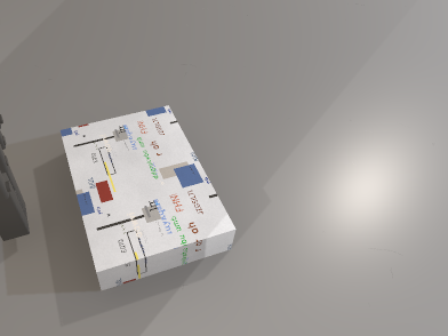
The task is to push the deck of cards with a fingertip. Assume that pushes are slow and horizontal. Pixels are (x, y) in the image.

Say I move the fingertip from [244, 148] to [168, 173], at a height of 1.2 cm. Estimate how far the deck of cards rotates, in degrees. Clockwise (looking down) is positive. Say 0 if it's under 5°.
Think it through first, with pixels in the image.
In the image, it goes mostly left.
The center of mass is at [139, 185].
The push's line passes through the center of mass.
Pushing left, through the center of mass, slides it with almost no turn.
Answer: 0
